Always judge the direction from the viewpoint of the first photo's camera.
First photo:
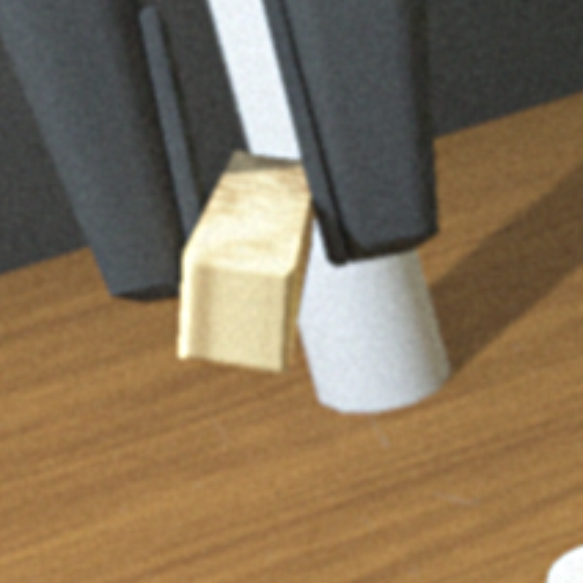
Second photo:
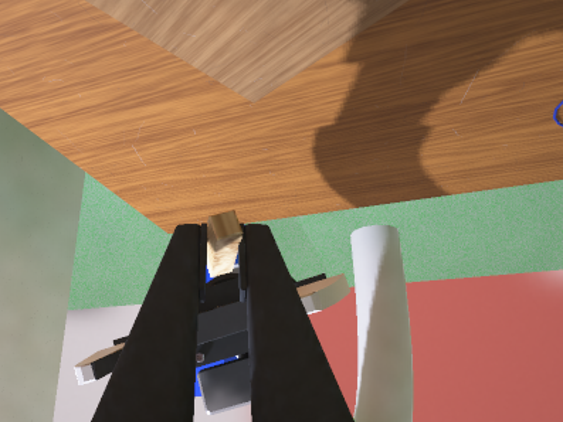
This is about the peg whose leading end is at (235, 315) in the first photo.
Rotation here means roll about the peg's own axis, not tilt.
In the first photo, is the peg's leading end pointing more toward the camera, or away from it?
toward

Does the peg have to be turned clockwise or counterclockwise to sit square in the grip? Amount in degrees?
18° counterclockwise

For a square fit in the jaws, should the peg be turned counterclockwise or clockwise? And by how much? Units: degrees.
18° counterclockwise
